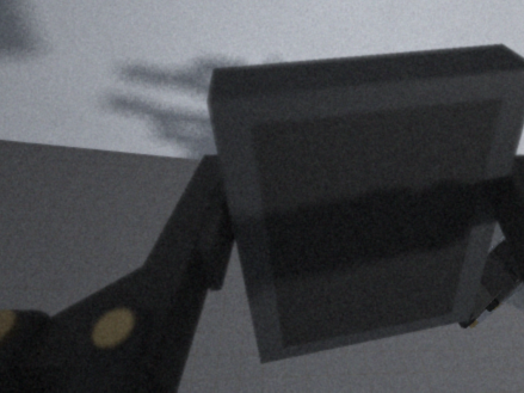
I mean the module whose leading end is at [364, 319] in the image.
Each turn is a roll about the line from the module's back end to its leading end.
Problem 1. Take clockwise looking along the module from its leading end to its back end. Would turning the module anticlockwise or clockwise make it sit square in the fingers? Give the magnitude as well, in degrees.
11 degrees anticlockwise
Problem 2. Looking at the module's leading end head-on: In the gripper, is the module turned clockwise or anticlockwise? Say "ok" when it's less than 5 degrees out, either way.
clockwise
